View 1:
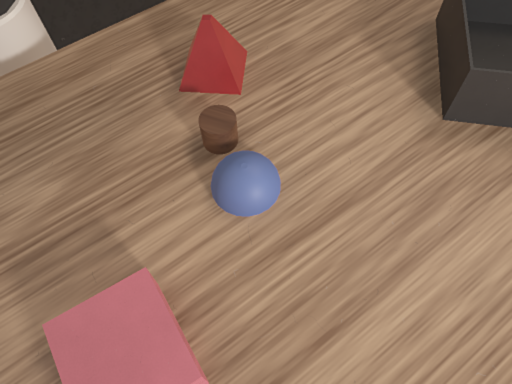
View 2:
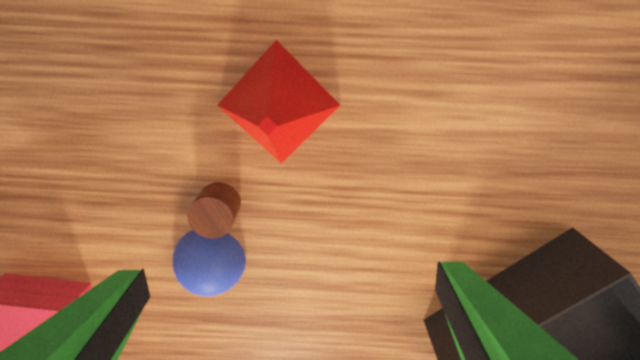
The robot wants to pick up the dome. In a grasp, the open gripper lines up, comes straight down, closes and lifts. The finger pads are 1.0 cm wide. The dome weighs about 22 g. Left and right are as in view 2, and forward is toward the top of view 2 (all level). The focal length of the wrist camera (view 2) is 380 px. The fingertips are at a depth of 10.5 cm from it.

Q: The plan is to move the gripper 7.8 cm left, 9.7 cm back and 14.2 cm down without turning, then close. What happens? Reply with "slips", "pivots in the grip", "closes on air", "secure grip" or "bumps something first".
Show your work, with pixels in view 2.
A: Open fingertips: [145, 273] and [256, 270]
Their height above the table: 0.6 cm
Way in: clear.
The fingers overlap it by 2.0 cm from their tips.
Width at the pads: 4.9 cm
Once gripped, the pads press on it about 15° from head-on.
Weight: about 22 g
Center of mass: [206, 266], 0.7 cm horizontally from the middle of where it's gripped
The pads can hold that.
Answer: secure grip

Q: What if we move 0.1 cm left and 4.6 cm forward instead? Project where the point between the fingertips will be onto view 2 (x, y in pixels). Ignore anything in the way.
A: [279, 113]

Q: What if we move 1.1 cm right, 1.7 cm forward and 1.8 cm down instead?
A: [329, 195]
